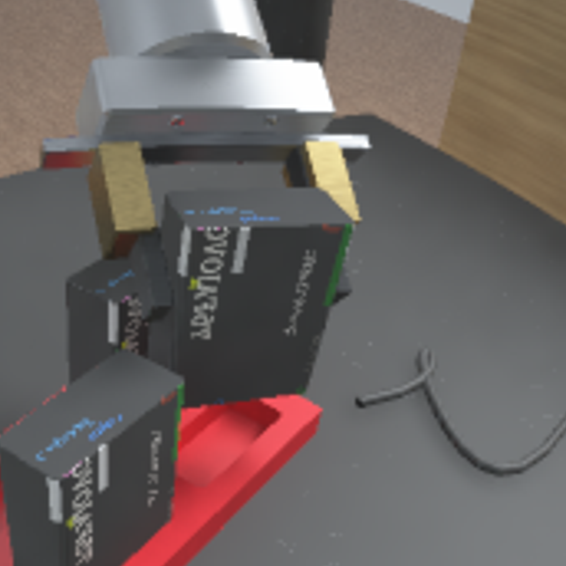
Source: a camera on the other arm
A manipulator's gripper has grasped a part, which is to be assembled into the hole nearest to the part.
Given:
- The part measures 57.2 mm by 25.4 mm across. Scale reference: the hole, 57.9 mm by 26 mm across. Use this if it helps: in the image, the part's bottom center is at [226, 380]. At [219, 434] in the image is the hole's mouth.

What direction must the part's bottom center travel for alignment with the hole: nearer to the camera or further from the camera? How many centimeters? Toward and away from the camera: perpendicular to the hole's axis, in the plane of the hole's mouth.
0.00 cm
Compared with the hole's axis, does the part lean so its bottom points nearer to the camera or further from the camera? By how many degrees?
1 deg further
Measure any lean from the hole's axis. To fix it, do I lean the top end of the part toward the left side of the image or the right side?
Left side
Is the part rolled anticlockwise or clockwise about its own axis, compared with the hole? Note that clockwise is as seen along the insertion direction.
clockwise
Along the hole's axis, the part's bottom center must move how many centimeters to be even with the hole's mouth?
2.76 cm
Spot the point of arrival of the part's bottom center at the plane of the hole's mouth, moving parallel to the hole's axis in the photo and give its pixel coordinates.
[219, 434]
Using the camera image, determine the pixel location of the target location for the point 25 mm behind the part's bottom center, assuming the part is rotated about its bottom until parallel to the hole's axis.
[233, 325]
